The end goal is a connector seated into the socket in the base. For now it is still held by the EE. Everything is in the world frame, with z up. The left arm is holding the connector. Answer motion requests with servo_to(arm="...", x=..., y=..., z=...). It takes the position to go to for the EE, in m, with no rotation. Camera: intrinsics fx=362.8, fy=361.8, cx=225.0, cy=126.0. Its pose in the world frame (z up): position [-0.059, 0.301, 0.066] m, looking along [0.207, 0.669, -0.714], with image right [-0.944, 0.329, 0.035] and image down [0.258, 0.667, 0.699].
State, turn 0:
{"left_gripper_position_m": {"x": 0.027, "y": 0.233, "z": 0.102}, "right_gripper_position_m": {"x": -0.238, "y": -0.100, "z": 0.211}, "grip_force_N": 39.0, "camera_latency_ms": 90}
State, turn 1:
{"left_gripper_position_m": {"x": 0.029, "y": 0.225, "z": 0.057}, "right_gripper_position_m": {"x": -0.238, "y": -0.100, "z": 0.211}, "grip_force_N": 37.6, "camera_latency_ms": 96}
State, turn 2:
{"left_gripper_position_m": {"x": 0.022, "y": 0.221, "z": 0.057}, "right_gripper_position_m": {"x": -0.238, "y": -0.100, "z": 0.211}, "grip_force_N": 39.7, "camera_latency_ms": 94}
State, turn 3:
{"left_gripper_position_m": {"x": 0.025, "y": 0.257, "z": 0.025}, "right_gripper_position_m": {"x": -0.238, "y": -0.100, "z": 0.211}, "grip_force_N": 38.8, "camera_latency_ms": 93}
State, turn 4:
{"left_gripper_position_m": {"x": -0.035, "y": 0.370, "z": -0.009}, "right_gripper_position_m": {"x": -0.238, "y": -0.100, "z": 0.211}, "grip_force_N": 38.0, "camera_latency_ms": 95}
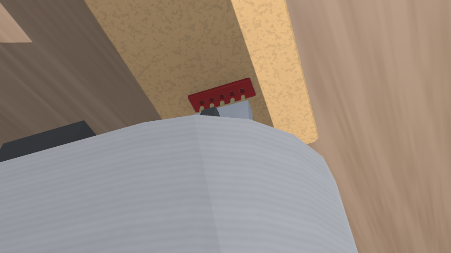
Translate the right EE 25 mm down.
servo_to(arm="right", x=-0.238, y=-0.100, z=0.186)

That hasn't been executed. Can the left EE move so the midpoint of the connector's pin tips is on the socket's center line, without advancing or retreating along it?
servo_to(arm="left", x=-0.035, y=0.370, z=-0.009)
